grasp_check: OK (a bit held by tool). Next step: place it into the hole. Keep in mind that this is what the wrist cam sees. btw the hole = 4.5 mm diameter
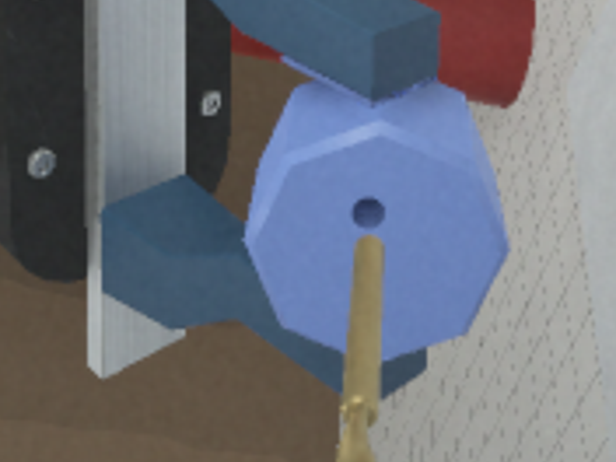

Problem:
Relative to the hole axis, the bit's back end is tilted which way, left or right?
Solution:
left

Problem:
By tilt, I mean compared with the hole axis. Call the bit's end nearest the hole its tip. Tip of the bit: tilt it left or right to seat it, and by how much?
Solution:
Left by 2°

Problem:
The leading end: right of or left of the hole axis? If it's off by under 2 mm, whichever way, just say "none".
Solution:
none

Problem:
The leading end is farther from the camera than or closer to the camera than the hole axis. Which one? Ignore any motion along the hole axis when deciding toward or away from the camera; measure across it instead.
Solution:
closer

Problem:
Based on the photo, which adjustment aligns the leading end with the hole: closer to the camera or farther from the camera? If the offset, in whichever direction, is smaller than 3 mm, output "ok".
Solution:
farther
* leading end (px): [369, 247]
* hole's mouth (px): [368, 213]
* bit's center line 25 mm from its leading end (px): [359, 421]
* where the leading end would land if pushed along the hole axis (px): [370, 139]
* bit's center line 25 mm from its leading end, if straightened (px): [368, 416]
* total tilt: 2°
